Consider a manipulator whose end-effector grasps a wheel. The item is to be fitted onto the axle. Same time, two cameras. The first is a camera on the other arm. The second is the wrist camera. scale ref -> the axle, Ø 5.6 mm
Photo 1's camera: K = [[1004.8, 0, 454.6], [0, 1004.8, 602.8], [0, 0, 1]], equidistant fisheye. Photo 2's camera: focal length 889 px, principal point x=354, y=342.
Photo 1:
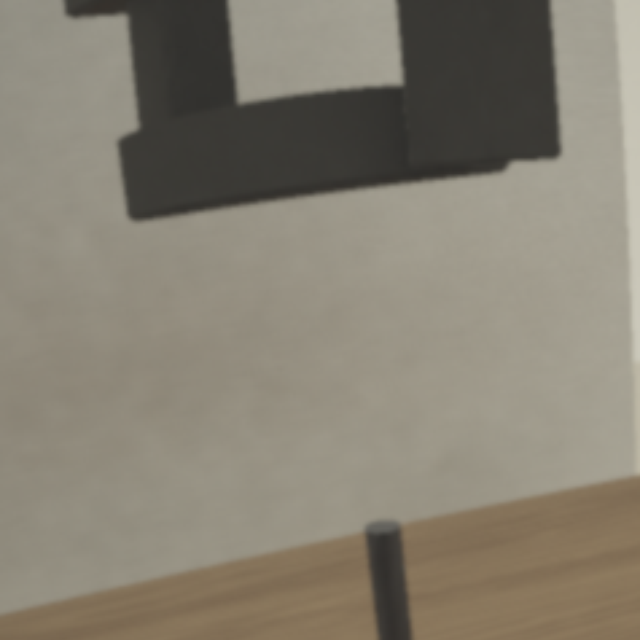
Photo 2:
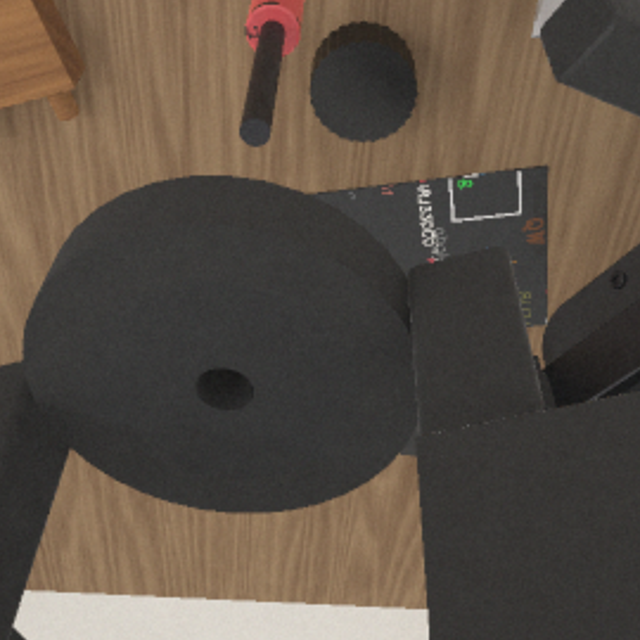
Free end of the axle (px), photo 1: x=382, y=526
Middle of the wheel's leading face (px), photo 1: x=318, y=193
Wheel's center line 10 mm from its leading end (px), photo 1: x=309, y=121
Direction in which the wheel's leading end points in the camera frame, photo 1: [0.10, 0.91, 0.40]
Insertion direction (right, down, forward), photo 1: [0.08, 0.90, 0.42]
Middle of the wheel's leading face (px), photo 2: x=236, y=334
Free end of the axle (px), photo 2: x=254, y=132
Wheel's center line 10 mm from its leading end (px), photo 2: x=225, y=384
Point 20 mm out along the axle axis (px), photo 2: x=244, y=192
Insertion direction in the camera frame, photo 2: [0.00, -0.65, 0.76]
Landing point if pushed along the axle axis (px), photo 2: x=263, y=156
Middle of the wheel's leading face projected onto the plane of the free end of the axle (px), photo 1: x=356, y=535
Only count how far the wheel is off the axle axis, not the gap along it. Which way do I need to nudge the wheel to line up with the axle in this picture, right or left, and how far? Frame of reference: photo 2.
Left, 2 mm
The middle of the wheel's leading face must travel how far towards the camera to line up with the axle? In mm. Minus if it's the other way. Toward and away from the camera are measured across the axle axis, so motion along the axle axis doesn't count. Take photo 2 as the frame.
4
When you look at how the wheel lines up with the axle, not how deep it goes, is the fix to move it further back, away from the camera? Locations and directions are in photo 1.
Yes
